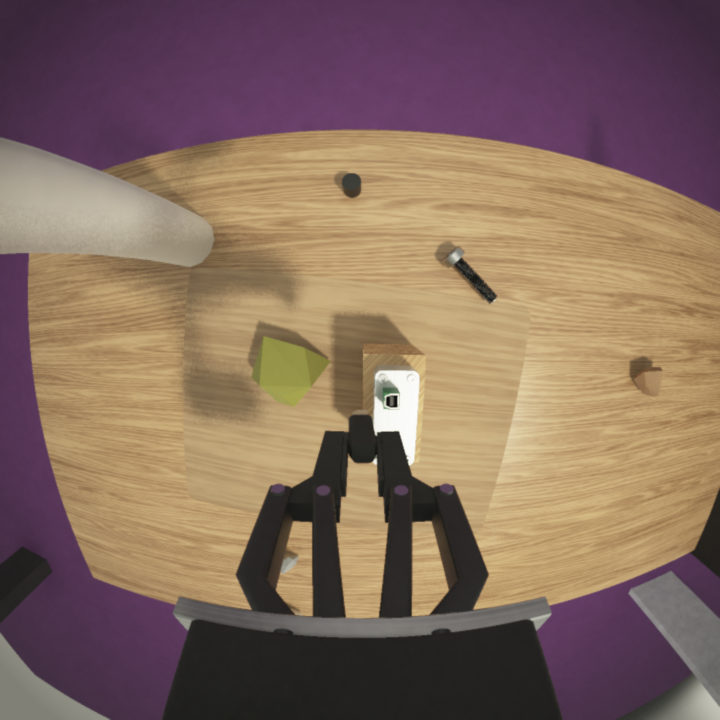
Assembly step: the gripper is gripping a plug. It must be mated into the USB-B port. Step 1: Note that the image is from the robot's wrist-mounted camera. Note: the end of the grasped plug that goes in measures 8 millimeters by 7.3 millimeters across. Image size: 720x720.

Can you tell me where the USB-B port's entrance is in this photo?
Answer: (391, 401)

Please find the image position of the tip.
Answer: (359, 417)

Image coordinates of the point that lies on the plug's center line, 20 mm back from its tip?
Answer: (361, 430)

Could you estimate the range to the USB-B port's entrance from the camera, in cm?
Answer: 22.1 cm

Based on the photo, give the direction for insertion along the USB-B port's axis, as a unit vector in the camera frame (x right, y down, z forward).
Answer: [0.00, -0.15, 0.99]

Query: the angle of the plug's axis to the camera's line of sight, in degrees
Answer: 18

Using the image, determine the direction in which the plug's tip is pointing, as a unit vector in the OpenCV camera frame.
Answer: [-0.04, -0.14, 0.99]

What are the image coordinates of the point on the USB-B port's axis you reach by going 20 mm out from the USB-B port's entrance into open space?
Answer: (394, 410)

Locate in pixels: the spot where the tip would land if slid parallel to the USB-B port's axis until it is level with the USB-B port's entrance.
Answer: (360, 396)

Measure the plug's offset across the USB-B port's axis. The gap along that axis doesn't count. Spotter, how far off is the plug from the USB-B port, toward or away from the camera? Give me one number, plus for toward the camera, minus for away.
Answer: +6.3 mm

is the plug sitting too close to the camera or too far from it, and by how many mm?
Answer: too close to the camera, 6.3 mm
